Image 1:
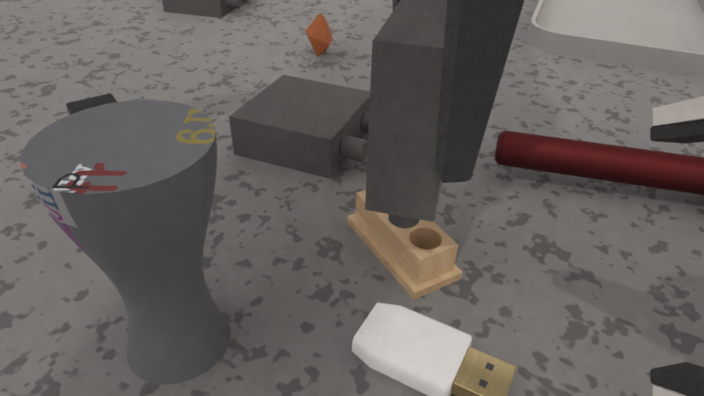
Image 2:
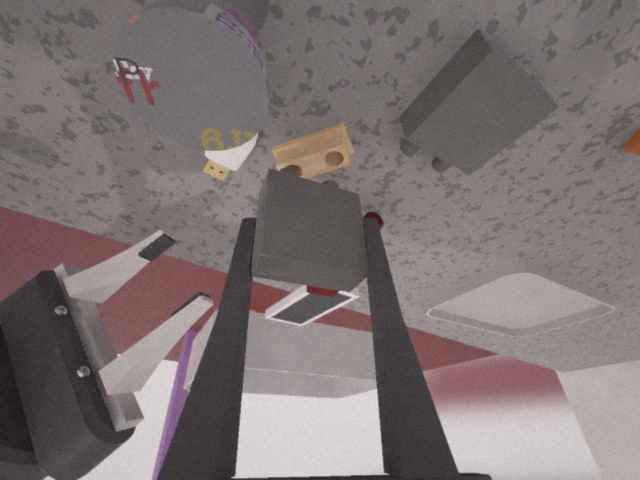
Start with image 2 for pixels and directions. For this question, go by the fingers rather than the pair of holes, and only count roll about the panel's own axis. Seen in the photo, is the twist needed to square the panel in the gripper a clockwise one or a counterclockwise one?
It's a counterclockwise twist.
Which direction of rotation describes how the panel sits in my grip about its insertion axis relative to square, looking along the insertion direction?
Clockwise
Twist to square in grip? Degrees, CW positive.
-22°
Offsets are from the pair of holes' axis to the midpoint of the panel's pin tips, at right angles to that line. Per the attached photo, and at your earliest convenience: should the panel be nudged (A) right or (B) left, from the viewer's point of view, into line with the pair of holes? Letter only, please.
A
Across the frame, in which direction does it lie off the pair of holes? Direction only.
left
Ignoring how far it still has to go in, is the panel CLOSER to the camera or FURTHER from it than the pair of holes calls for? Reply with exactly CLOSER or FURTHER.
FURTHER
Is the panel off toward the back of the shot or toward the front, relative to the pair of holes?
Toward the back
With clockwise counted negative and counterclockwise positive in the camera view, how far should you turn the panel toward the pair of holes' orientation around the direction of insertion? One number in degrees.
+44°
